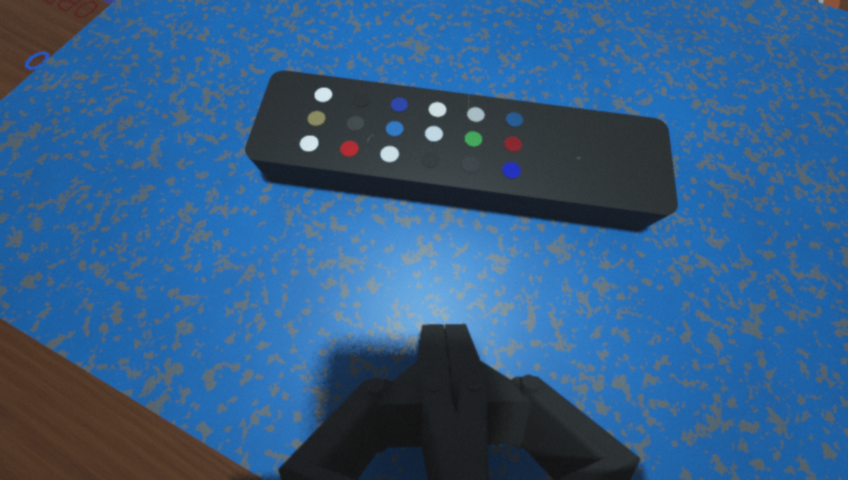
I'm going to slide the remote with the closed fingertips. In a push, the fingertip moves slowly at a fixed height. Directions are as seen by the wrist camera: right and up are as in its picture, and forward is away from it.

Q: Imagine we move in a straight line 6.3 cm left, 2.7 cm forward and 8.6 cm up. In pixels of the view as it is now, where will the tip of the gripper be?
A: (293, 123)

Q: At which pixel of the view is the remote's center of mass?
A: (460, 150)

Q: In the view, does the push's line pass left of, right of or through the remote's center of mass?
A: Left of it

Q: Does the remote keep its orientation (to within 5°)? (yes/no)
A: no

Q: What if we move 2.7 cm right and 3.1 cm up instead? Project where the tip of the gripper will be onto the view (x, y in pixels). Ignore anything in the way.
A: (519, 253)

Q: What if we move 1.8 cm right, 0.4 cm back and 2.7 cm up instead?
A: (498, 268)

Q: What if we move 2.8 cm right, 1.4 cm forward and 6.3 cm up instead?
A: (512, 169)

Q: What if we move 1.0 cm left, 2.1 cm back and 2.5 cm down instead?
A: (413, 454)
